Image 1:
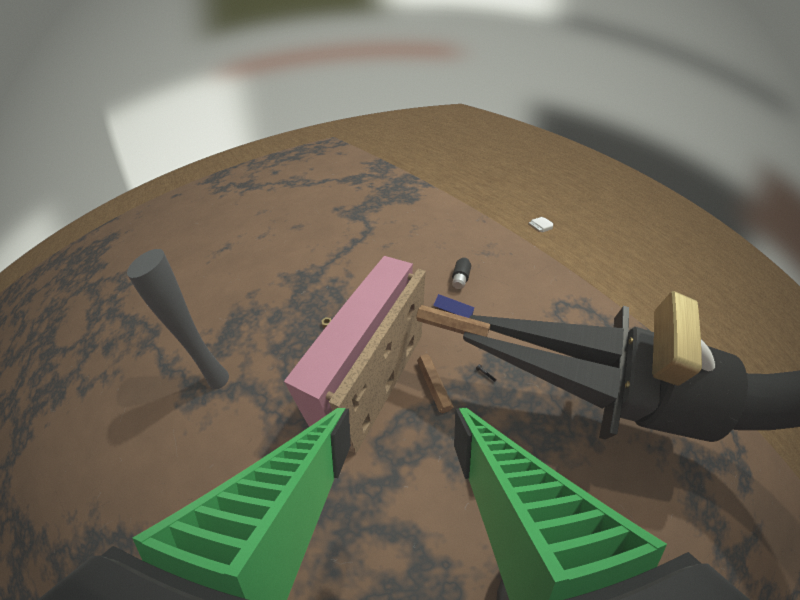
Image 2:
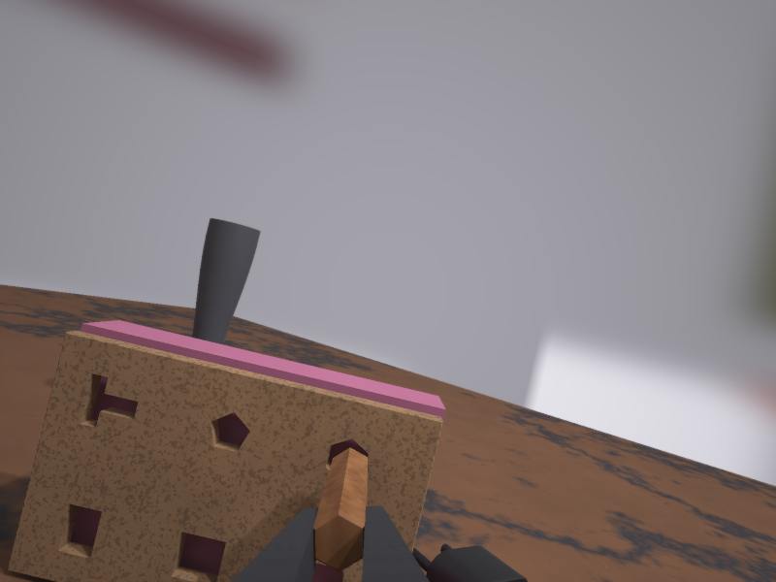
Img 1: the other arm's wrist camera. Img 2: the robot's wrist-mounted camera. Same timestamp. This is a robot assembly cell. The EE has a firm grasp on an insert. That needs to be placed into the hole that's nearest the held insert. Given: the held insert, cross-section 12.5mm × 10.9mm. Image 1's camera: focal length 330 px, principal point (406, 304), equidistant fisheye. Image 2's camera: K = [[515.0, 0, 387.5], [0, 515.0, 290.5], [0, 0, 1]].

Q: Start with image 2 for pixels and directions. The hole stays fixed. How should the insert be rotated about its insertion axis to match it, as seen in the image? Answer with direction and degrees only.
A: clockwise 15 degrees
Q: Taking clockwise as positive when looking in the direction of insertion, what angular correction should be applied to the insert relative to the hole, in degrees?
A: 15°
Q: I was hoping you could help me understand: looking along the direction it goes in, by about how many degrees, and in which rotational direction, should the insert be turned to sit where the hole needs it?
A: 15° clockwise
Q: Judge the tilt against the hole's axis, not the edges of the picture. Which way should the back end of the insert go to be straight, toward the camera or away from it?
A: Away from the camera, by 2°.
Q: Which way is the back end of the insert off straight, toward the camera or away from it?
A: Toward the camera, by 2°.
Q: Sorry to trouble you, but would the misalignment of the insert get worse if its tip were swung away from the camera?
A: Yes
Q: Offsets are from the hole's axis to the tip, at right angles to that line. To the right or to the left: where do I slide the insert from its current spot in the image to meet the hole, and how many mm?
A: To the left, 1.4 mm
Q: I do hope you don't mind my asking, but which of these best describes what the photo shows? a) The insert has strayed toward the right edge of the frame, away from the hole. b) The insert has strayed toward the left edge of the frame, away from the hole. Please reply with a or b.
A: a
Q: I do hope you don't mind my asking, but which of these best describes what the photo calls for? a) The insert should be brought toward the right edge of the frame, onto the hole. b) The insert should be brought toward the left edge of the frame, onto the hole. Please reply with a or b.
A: b
